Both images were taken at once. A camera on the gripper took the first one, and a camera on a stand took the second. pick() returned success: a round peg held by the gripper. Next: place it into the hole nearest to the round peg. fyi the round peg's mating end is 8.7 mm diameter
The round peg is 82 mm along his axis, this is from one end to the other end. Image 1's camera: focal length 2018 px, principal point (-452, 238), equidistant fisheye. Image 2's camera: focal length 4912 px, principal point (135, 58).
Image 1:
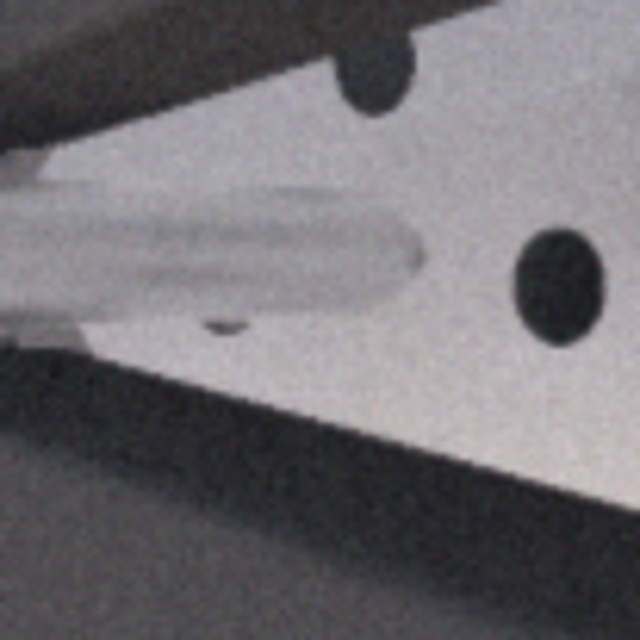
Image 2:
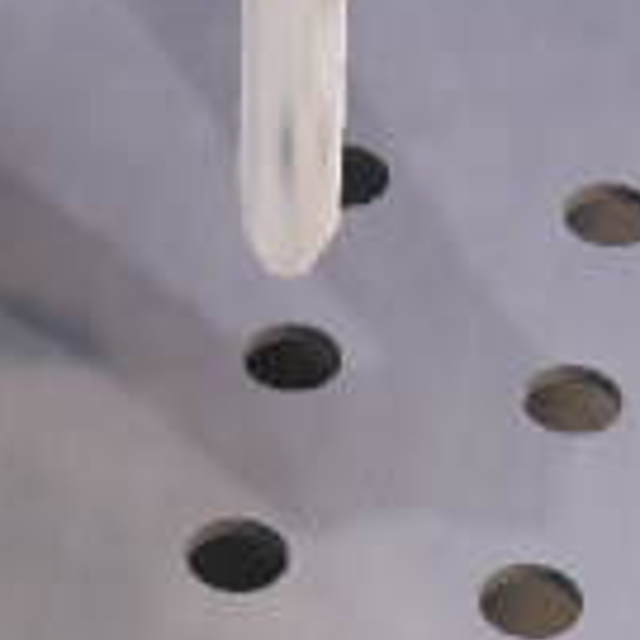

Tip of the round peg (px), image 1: (405, 251)
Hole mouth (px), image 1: (558, 286)
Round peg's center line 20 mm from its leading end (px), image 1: (203, 252)
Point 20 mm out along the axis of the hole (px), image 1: (389, 295)
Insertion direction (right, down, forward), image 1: [0.90, -0.01, 0.44]
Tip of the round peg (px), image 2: (287, 261)
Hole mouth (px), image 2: (292, 357)
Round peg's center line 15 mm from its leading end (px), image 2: (291, 131)
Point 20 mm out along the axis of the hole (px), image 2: (298, 188)
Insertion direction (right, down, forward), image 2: [-0.01, 0.77, 0.64]
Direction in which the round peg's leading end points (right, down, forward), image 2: [0.00, 0.76, 0.65]
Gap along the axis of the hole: 0.015 m
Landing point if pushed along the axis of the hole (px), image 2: (282, 386)
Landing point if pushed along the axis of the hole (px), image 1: (529, 248)

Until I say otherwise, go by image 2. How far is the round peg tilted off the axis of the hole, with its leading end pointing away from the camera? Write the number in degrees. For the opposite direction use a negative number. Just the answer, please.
+1

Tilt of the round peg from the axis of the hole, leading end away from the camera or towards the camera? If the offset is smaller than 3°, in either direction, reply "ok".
ok

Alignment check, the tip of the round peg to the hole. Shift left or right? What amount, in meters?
0.001 m right

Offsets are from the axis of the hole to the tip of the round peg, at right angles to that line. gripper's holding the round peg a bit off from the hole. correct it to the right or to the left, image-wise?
to the right

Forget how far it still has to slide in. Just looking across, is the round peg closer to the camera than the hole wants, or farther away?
closer

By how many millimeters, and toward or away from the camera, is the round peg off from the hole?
4 mm toward the camera.

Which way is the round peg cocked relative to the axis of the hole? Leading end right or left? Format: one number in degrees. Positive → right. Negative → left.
0

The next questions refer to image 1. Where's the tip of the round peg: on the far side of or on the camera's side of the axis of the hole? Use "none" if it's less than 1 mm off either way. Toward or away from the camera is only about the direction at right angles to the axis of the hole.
Far side

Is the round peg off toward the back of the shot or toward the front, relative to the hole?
Toward the back
